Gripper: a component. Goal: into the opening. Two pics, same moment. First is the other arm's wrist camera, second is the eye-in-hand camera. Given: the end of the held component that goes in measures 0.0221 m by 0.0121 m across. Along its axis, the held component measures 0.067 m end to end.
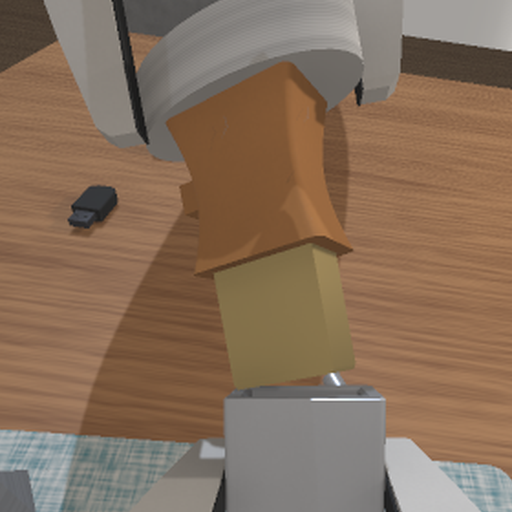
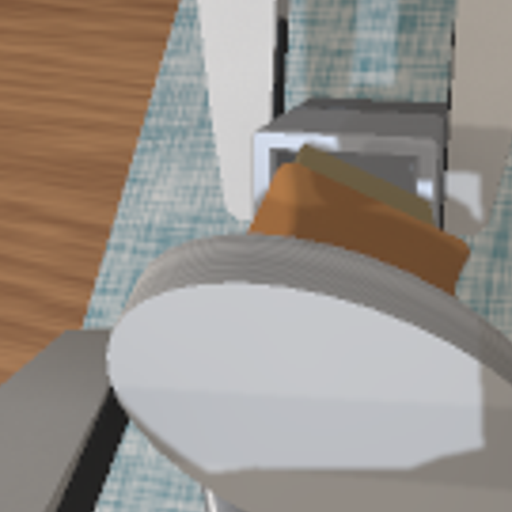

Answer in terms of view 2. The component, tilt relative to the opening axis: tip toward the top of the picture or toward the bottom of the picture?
up
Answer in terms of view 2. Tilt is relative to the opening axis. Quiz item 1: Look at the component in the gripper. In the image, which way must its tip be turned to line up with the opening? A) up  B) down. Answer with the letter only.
B
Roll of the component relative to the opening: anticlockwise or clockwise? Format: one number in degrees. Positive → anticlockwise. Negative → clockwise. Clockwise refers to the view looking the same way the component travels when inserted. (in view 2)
-25
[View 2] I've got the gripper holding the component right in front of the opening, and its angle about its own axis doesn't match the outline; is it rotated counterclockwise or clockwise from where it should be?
It's rotated 25° clockwise from where it should be.
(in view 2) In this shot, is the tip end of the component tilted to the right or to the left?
It's tilted to the left.
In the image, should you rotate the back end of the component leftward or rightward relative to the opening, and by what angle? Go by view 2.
Leftward, 10°
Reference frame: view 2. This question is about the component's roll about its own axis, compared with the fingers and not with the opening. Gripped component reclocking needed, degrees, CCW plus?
+25°
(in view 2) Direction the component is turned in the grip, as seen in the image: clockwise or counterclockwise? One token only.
clockwise
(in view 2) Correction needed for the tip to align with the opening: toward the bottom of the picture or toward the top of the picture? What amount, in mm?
0 mm
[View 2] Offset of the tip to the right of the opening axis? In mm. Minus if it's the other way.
2
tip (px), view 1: [296, 379]
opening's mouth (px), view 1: [305, 391]
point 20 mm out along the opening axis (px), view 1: [305, 291]
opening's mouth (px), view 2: [341, 195]
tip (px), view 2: [350, 202]
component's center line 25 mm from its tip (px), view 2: [350, 264]
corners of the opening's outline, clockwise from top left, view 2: [273, 152], [413, 160], [410, 238], [272, 229]
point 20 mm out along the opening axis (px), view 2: [316, 227]
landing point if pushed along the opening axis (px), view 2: [352, 199]
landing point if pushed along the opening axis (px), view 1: [296, 390]
